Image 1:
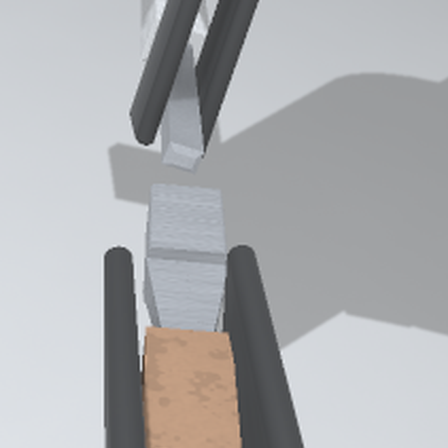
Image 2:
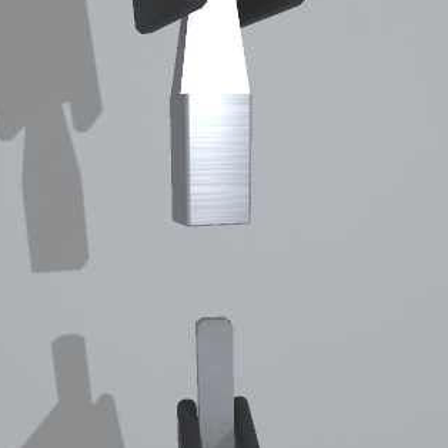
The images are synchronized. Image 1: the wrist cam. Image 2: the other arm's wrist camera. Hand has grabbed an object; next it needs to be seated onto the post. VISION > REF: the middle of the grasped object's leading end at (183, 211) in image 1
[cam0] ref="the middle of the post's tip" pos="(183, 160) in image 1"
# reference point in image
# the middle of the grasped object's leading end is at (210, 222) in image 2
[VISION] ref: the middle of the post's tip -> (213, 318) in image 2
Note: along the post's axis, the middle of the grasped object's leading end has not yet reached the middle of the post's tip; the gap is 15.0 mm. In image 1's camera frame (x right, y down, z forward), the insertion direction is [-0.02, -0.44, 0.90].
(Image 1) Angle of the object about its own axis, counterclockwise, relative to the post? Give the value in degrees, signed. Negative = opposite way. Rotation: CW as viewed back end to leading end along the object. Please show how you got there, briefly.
Across its leading end, its midline runs from (148, 208) to (218, 215)
Matched to the post, that would run from (150, 201) to (216, 222)
So it's rolled about 13° counterclockwise
Answer: +13
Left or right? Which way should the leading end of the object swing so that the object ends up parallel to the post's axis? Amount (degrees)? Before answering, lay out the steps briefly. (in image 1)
Leading end at (183, 211)
50 mm back along its center line: (188, 435)
If it were straight, that would be at (197, 433)
The difference has a component of 9.3 px left
At about 9.61 px/mm, that's 9.3 / 9.61 = 1.0 mm
Its back end leans asin(1.0 / 50) = 1° that way, so its leading end points right
Answer: 1 degree left
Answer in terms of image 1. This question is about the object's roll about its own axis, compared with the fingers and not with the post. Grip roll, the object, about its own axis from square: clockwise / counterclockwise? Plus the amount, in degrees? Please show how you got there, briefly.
Across its leading end, its midline runs from (148, 208) to (218, 215)
Square in the fingers, that would run from (148, 211) to (218, 212)
So it's rolled about 4° clockwise
Answer: 4 degrees clockwise
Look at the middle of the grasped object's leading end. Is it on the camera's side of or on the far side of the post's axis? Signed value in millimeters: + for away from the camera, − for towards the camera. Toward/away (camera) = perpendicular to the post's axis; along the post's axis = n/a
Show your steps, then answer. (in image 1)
Image 1: leading end at (183, 211), post at (183, 160)
Image 2: leading end at (210, 222), post at (213, 318)
Let g be the gap along the axis, d the offset away from image 1's camera, and s the offset to the right in image 1
s ≈ -0.4 mm
In image 1 it looks 7.4 mm out along the axis: 0.42 g + 0.91 d = 7.4
In image 2 it looks 14.8 mm out along the axis: 0.97 g + 0.22 d - 0.12 s = 14.8
Solving: g = 14.9 mm, d = 1.2 mm
Answer: +1.2
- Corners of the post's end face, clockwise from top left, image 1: (174, 152), (196, 158), (191, 169), (169, 163)
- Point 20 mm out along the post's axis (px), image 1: (187, 221)
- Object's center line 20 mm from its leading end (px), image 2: (209, 84)
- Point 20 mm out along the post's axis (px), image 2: (211, 190)
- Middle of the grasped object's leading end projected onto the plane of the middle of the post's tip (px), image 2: (212, 316)
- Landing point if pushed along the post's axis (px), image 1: (180, 167)
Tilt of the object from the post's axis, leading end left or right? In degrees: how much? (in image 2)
1 degree left
